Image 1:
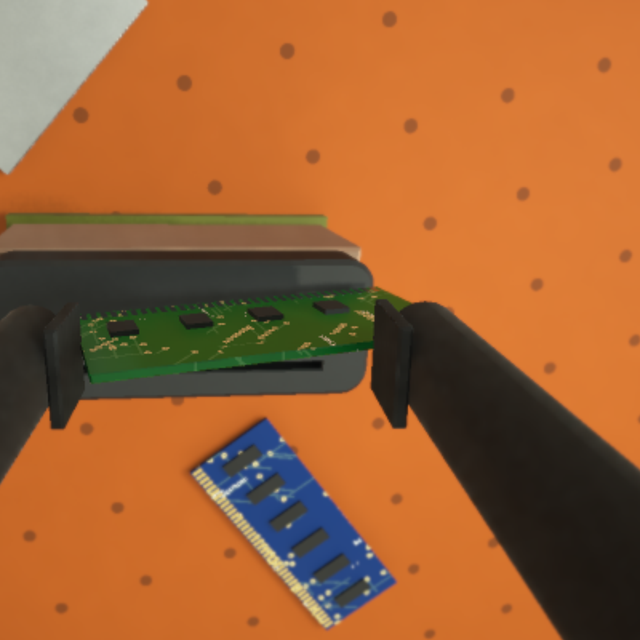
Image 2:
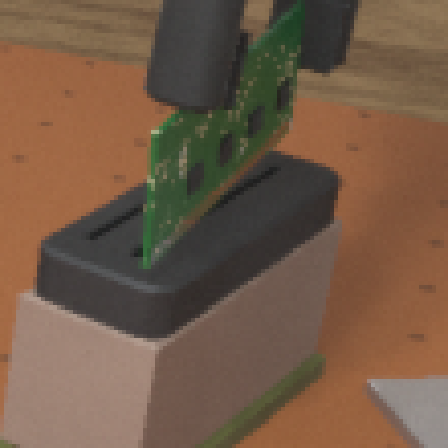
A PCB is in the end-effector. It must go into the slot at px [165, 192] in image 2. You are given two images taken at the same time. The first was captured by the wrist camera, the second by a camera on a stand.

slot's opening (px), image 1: (178, 368)
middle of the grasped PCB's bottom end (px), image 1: (234, 303)
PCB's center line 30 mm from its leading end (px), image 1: (289, 349)
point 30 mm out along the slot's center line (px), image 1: (188, 426)
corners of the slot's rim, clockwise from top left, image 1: (33, 367), (318, 361), (317, 369), (33, 375)
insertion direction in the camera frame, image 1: [-0.10, -0.26, 0.96]
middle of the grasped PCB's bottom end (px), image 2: (219, 195)
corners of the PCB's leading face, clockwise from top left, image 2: (144, 264), (282, 129), (288, 131), (151, 267)
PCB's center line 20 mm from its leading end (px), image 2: (227, 116)
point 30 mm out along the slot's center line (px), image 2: (186, 71)
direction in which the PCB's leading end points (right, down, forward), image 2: [0.06, 0.82, 0.57]
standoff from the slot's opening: 9 mm
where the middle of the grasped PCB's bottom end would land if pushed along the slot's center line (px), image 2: (213, 232)
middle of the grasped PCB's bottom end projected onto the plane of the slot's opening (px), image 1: (228, 292)
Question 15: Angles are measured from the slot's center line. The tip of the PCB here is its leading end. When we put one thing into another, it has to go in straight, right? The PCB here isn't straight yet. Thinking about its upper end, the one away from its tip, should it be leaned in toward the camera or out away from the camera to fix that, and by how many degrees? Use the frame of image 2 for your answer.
Out away from the camera, 9 degrees.
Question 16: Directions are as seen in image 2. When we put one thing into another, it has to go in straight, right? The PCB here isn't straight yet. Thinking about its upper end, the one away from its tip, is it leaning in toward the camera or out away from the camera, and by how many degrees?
In toward the camera, 9 degrees.
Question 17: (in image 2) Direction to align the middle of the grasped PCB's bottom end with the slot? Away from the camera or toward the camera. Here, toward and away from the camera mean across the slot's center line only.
away
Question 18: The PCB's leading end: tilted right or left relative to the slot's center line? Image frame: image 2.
right
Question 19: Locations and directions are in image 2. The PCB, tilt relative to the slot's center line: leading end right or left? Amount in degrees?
right, 4°
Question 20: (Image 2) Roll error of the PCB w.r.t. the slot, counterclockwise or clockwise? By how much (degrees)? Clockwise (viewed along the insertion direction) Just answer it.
counterclockwise, 2°
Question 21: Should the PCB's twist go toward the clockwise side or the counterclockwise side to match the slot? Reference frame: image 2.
clockwise
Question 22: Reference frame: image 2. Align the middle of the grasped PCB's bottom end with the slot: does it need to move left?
yes
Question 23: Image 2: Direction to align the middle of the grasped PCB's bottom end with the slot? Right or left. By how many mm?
left, 12 mm
